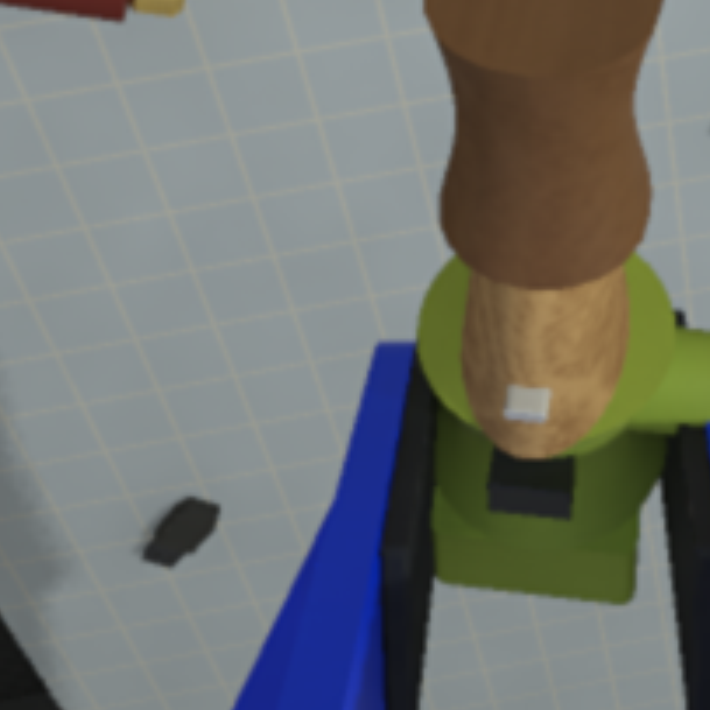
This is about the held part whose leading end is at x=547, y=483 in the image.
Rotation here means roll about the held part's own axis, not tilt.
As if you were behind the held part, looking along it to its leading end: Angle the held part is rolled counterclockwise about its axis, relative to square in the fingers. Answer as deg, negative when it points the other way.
-7
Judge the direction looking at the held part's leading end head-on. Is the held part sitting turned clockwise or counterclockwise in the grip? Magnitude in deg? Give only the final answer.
7° counterclockwise
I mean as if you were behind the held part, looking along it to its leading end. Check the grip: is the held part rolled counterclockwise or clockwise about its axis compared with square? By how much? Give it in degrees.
7° clockwise
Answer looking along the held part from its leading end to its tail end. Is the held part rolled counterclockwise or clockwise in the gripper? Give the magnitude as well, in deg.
7° counterclockwise
